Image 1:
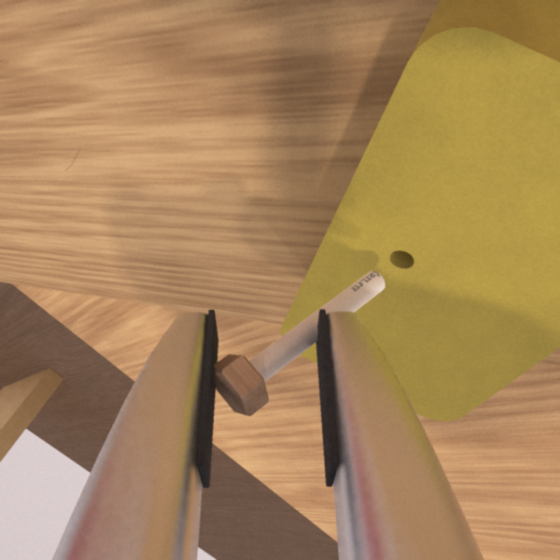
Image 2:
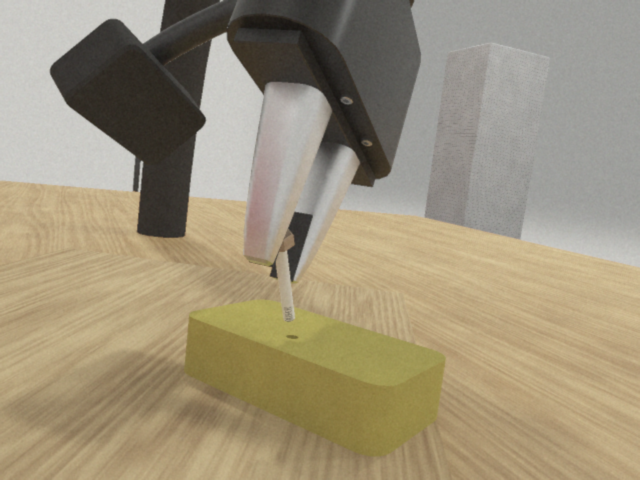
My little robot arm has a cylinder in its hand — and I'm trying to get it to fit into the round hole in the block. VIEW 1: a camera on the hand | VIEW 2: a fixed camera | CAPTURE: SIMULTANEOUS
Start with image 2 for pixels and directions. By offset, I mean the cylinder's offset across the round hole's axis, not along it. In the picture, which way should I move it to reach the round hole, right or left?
right
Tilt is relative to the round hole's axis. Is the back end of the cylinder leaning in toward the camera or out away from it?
toward
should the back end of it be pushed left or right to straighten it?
right
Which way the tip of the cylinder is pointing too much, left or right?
It points too much to the right.
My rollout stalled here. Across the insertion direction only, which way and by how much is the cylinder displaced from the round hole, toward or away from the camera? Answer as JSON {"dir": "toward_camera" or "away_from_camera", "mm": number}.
{"dir": "toward_camera", "mm": 2.6}
